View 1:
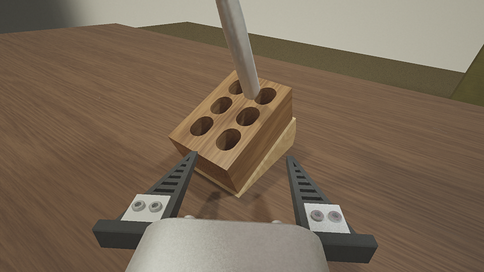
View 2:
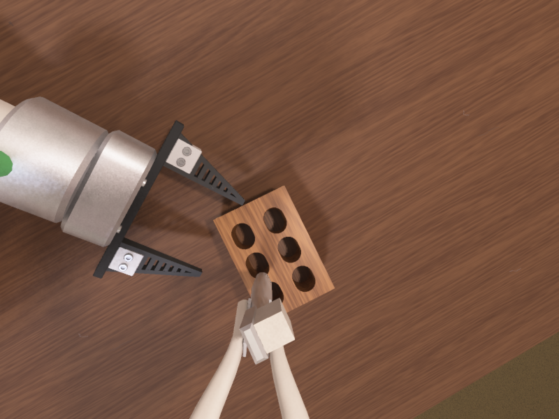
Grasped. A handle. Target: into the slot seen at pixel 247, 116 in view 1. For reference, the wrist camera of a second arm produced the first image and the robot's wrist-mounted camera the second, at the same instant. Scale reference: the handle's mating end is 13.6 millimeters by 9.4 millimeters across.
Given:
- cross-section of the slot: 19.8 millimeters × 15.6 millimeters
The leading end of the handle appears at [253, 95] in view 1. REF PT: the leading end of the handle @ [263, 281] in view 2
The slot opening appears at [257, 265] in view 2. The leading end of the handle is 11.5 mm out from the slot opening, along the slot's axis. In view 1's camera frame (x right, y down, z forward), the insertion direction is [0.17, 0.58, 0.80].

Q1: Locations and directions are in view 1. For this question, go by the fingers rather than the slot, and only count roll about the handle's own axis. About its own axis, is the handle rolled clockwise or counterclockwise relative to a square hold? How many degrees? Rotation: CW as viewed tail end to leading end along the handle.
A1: 30 degrees counterclockwise

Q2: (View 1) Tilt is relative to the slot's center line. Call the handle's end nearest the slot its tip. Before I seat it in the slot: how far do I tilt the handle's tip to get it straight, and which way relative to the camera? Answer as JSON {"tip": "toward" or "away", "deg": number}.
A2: {"tip": "toward", "deg": 2}

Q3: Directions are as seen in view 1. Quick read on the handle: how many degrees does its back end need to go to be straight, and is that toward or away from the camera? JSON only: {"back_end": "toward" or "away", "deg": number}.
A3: {"back_end": "away", "deg": 2}

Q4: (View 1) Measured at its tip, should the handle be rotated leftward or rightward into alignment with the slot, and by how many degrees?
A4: Leftward, 3°

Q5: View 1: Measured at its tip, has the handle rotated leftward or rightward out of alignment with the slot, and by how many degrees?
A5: Rightward, 3°

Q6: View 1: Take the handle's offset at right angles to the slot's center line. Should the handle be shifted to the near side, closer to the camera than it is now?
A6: Yes

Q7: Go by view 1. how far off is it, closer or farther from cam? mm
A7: farther, 8 mm

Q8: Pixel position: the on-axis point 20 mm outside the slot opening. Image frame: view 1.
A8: [243, 96]

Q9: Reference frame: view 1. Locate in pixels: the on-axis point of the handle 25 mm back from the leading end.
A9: [245, 67]

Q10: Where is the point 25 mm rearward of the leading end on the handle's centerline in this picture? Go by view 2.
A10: [262, 286]

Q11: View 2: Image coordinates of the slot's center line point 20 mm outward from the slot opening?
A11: [256, 270]

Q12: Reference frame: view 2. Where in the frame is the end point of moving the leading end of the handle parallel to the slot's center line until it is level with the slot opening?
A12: [263, 278]

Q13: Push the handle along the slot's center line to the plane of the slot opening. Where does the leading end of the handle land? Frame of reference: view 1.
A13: [255, 107]
